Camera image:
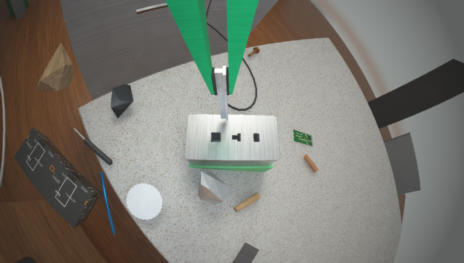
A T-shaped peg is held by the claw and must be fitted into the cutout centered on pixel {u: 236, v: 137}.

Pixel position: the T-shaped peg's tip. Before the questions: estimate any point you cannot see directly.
[224, 117]
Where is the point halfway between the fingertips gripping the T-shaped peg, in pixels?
[222, 91]
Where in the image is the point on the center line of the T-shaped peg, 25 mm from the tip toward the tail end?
[223, 107]
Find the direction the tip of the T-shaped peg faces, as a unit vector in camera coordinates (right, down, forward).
[0.00, 0.33, 0.94]
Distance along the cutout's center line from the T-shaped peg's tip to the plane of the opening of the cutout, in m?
Unclear from this far: roughly 0.0000 to 0.0210 m. A closer look would settle it.
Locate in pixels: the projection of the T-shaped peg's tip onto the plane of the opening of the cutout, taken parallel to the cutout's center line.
[224, 119]
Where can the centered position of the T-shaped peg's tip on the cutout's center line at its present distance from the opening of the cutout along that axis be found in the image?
[236, 135]
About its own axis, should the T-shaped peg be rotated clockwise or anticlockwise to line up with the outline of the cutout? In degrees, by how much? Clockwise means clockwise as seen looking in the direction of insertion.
Can't tell exactly from this view: somewhere between 26° clockwise and 8° anticlockwise. I'd look again from closer, or from another side.
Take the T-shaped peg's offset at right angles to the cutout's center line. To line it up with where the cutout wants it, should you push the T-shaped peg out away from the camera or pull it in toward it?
Pull in
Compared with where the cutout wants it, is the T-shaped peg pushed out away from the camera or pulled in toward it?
Pushed out
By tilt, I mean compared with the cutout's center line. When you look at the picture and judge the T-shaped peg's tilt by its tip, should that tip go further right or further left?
The tip should go further left.
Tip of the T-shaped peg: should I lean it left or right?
Left.
